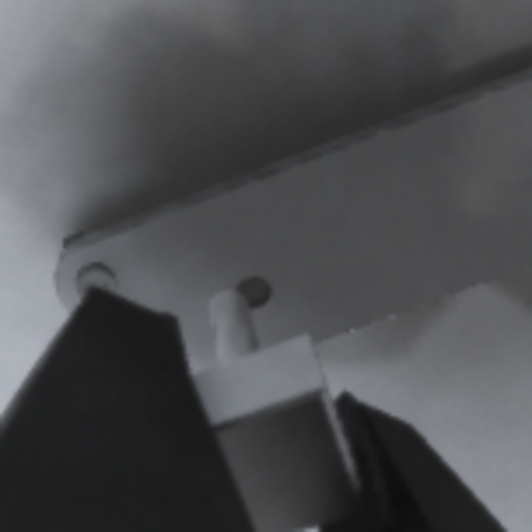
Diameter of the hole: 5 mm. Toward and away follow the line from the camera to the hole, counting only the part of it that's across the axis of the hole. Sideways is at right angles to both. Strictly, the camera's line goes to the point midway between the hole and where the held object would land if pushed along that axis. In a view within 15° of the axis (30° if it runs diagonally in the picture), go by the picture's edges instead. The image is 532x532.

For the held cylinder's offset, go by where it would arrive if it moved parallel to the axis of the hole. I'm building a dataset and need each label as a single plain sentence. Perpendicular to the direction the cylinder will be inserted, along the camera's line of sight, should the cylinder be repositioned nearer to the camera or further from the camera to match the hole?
It should be repositioned further from the camera.

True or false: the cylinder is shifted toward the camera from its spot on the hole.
True

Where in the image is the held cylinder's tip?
[228, 308]

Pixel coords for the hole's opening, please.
[253, 293]

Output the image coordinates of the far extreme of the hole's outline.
[257, 308]

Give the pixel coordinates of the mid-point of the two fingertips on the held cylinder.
[239, 381]

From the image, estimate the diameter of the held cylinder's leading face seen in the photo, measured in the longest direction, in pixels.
41 px

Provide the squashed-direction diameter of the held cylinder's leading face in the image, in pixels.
34 px

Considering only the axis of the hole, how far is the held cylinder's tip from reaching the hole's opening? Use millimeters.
26.1 mm

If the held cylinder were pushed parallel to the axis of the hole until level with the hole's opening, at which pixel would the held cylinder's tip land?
[200, 196]

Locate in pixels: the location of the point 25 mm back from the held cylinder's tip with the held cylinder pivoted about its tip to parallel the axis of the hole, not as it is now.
[262, 460]

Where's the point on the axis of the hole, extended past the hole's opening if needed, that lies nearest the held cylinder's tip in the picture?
[285, 414]

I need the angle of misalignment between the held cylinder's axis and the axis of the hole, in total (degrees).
0°
